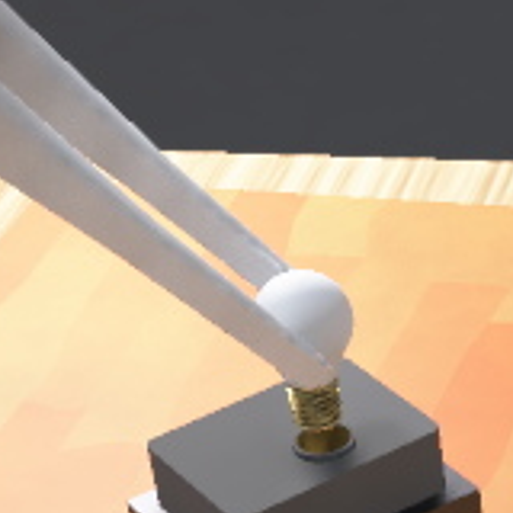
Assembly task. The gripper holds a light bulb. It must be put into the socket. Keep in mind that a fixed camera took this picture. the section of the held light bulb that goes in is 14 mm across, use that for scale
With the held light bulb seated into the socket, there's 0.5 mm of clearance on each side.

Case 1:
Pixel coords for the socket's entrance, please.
(323, 438)
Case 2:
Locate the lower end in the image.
(318, 418)
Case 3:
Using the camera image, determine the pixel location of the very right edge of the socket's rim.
(350, 434)
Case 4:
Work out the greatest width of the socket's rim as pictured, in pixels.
55 px
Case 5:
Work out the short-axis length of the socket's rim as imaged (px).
30 px
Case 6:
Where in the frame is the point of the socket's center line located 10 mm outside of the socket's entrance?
(318, 407)
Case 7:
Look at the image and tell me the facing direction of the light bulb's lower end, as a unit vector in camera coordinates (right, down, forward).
[0.10, 0.79, 0.60]
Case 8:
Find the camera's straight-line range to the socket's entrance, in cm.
69.0 cm
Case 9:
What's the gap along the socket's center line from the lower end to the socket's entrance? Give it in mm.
6.8 mm
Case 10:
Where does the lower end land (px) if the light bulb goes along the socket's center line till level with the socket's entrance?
(321, 439)
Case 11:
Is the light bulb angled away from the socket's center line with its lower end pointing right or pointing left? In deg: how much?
Right, 1 deg
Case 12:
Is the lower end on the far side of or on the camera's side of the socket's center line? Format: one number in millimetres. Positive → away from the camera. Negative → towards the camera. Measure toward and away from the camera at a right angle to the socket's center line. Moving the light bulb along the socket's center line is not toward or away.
-0.4
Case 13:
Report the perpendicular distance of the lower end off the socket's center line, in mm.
0.7 mm
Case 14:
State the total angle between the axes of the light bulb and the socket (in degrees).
1 deg
